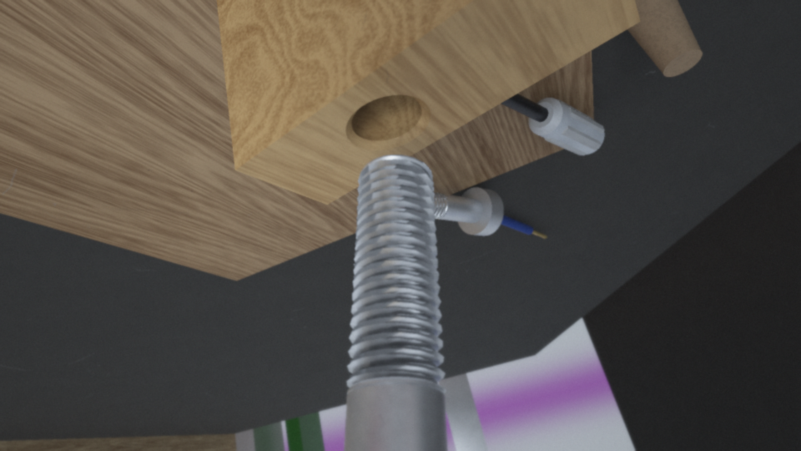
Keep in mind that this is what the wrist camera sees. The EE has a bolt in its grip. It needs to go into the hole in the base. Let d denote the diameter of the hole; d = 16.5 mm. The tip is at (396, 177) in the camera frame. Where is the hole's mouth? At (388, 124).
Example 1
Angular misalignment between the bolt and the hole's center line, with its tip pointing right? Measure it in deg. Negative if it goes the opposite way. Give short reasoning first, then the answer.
Tip at (396, 177)
50 mm back along its center line: (395, 433)
If it were straight, that would be at (463, 428)
The difference has a component of 62.9 px left
At about 6.22 px/mm, that's 62.9 / 6.22 = 10.1 mm
Its back end leans asin(10.1 / 50) = 12° that way, so its tip points right
Final answer: 12
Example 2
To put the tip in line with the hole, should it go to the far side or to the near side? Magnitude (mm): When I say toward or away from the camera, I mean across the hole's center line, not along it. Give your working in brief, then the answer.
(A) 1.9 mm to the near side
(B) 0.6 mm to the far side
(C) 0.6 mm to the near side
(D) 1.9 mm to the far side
Tip at (396, 177), hole at (388, 124)
Gap along the axis ≈ 14.7 mm
Pushed straight in, it lands at (381, 121)
Its miss has a component of 5.0 px to the near side
Scale that way ≈ 2.67 px/mm
Offset = 5.0 / 2.67 = 1.9 mm
Final answer: D
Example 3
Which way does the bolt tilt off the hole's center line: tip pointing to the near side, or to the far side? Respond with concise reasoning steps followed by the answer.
If it were straight, the bolt would be seen about 61° from end-on
It's seen about 51° from end-on
Its back end leans 61 - 51 = 10° to the near side, so its tip points to the far side
Final answer: Far side
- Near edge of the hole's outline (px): (382, 102)
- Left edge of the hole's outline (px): (353, 134)
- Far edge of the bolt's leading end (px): (400, 197)
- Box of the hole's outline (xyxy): [352, 100, 423, 146]
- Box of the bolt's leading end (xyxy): [361, 154, 430, 198]
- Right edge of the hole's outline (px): (423, 115)
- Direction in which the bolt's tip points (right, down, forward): [0.00, -0.84, 0.55]
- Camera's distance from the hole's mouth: 11.0 cm
